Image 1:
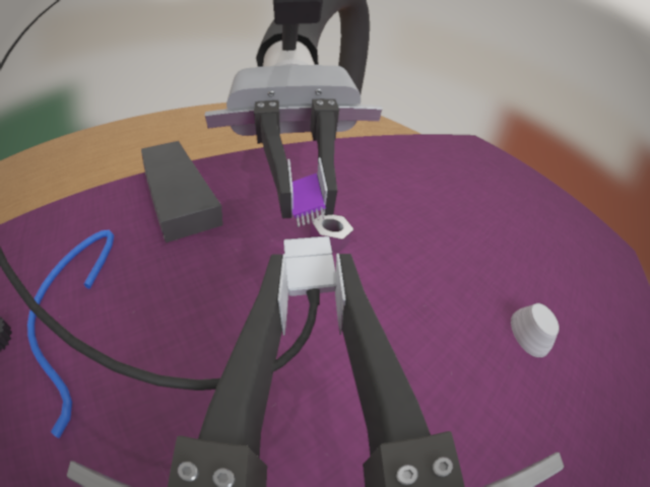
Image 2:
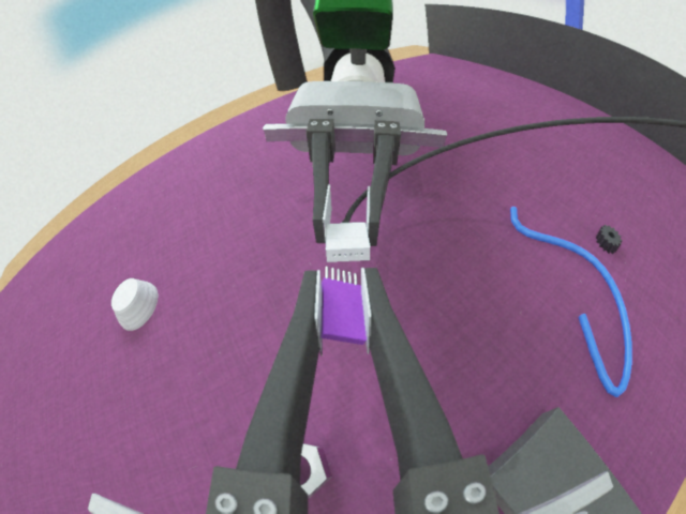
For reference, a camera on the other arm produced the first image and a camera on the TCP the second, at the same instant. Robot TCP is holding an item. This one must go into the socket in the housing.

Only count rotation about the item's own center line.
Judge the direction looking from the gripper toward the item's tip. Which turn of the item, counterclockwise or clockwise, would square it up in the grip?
Counterclockwise
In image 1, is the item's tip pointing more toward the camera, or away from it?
Toward
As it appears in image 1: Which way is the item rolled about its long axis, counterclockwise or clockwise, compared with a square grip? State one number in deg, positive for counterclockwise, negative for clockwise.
+22
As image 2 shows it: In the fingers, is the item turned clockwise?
Yes
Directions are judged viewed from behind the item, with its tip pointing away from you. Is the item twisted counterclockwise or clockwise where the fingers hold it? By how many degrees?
Clockwise, 22°
